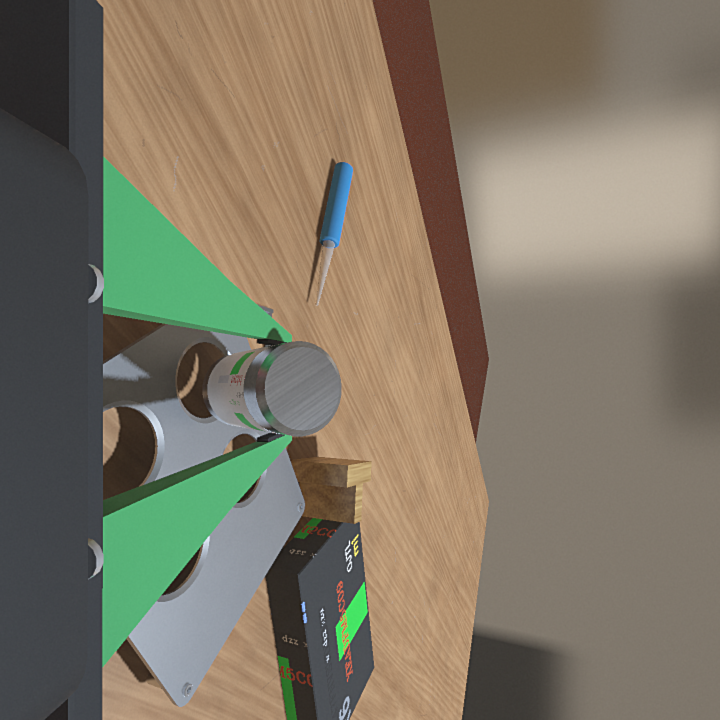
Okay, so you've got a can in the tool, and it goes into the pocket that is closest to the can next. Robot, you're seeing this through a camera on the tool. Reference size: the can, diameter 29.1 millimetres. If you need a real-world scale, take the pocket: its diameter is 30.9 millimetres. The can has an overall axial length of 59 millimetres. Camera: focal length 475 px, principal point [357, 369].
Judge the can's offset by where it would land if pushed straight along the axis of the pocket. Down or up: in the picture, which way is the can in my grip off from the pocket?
down

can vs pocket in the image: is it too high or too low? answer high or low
low

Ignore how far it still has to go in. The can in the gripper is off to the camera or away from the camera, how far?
Away from the camera, 5.5 mm.

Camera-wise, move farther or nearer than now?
Nearer

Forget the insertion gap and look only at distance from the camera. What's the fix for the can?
Move it toward the camera.

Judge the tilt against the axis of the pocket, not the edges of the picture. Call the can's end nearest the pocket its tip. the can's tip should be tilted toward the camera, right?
yes
